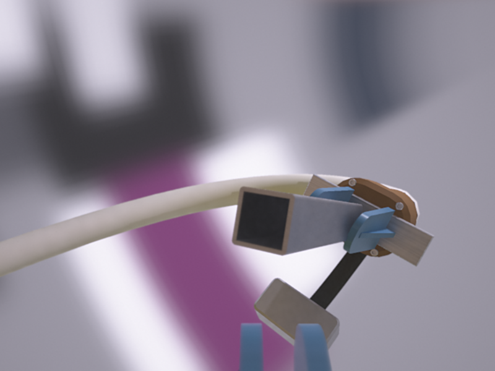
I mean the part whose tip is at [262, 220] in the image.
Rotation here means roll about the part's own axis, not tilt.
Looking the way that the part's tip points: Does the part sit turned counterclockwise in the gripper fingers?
no
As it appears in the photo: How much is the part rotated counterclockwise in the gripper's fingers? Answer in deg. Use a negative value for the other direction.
+19
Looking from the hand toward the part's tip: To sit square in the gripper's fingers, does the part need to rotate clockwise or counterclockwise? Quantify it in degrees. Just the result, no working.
19 degrees counterclockwise
